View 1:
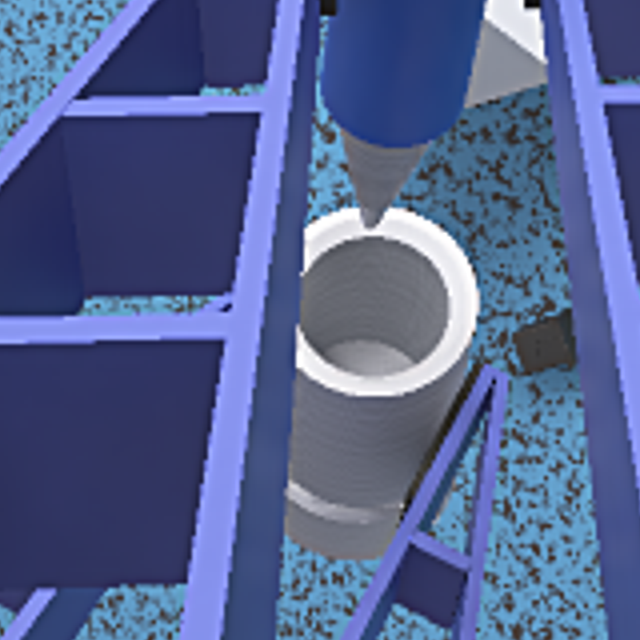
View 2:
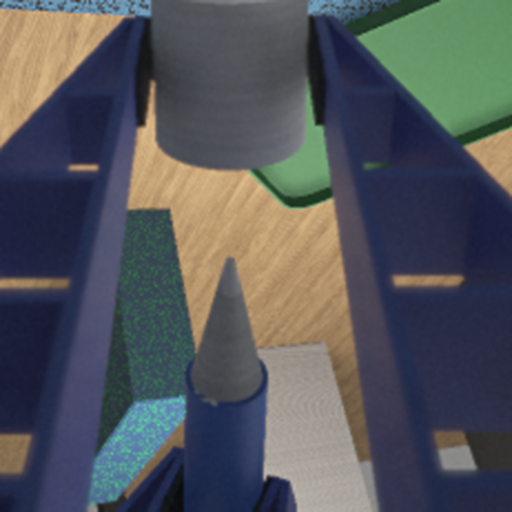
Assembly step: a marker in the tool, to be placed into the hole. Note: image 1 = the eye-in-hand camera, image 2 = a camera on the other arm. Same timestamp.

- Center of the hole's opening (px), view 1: [374, 296]
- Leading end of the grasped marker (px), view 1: [369, 224]
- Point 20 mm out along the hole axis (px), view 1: [385, 200]
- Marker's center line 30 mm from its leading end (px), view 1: [399, 50]
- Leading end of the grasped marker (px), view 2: [230, 259]
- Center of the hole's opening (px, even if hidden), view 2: [230, 133]
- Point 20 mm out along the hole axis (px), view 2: [231, 237]
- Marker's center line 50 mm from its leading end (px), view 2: [223, 485]
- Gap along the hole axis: 0.0214 m
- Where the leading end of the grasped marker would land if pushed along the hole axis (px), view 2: [229, 146]
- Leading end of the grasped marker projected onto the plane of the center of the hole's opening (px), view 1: [358, 327]
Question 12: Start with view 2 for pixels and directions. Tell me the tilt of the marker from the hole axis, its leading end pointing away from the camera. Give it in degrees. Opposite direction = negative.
-1
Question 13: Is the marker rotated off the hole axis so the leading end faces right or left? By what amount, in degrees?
Right, 2°
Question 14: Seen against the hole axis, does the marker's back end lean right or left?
Left
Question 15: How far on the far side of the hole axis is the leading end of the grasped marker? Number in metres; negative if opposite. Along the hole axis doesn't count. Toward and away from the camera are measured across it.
-0.0045
